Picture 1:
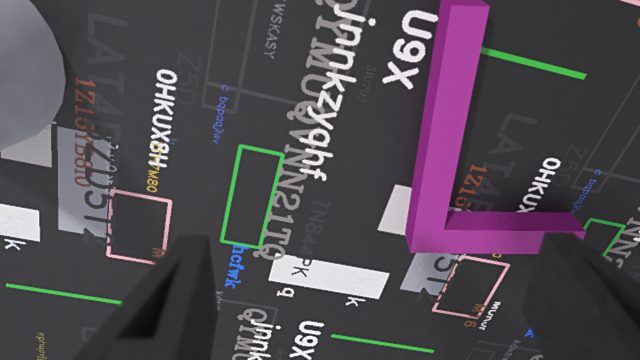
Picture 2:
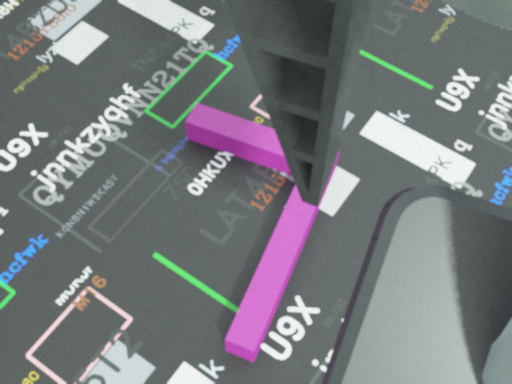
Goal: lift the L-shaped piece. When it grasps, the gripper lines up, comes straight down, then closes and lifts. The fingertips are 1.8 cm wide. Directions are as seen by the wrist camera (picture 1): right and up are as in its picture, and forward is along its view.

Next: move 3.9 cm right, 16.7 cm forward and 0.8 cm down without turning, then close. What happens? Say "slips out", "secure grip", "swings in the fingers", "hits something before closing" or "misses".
hits something before closing

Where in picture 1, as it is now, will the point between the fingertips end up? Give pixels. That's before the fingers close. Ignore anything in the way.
(417, 228)

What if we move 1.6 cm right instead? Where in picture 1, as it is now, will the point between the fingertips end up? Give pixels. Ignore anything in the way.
(470, 274)

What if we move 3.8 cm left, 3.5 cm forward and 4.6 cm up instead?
(199, 55)

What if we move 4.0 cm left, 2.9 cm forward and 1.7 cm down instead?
(184, 327)

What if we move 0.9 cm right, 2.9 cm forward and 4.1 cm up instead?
(401, 70)

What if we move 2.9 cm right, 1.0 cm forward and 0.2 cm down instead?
(519, 272)

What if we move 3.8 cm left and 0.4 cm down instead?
(156, 295)

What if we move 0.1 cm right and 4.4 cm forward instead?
(358, 242)
